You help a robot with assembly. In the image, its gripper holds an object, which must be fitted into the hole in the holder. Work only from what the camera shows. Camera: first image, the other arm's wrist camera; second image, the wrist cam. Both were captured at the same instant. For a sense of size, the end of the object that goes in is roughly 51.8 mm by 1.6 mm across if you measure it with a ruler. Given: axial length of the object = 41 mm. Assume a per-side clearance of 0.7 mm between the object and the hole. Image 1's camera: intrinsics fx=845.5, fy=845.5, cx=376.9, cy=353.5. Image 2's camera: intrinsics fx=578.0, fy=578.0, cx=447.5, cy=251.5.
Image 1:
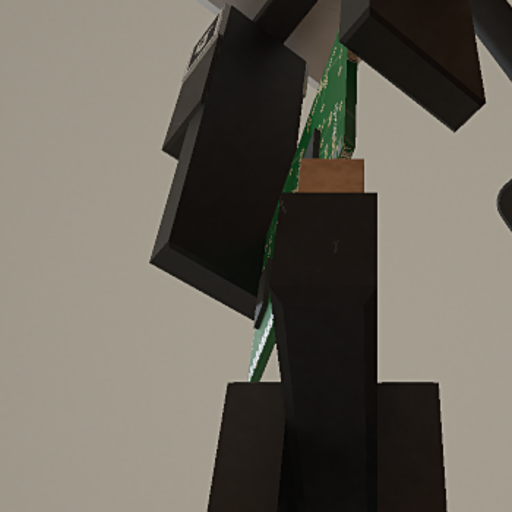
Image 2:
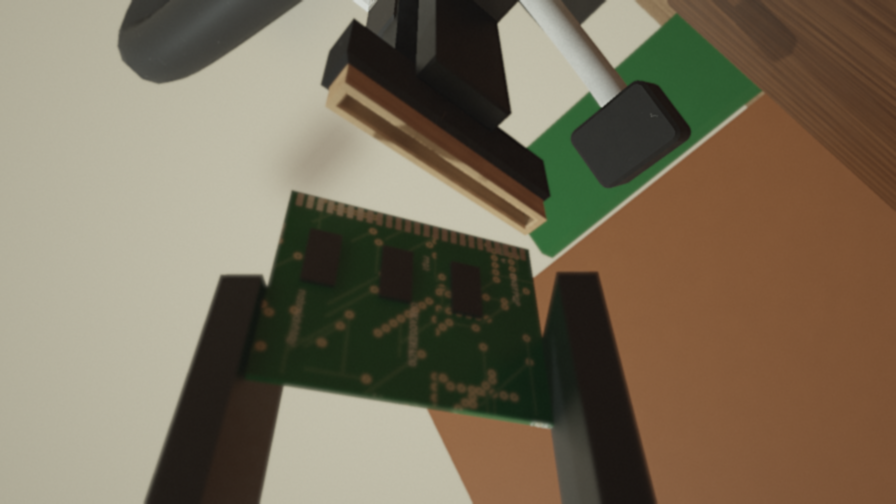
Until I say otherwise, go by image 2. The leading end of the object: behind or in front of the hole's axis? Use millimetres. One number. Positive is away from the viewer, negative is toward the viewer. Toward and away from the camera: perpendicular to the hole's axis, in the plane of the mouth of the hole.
4.4

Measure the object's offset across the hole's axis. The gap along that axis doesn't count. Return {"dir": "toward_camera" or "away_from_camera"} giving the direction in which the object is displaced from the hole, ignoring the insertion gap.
{"dir": "away_from_camera"}

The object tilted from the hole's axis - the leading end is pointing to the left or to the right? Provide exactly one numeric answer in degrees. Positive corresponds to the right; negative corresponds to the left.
0.0

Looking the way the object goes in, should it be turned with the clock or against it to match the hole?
With it

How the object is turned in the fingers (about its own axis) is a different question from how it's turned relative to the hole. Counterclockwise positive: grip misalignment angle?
-20.0°

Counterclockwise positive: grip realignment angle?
+20.0°
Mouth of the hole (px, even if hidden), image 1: x=340, y=336
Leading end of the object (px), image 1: x=293, y=286
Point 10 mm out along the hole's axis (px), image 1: x=342, y=287
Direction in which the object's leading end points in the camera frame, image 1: [0.00, 0.73, -0.68]
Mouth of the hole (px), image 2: x=446, y=168
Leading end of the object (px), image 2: x=415, y=223
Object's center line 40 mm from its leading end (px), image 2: x=410, y=395
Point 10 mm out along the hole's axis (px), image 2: x=447, y=199
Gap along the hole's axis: 12.6 mm
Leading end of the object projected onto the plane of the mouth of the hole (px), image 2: x=417, y=183
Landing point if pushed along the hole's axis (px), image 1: x=287, y=347
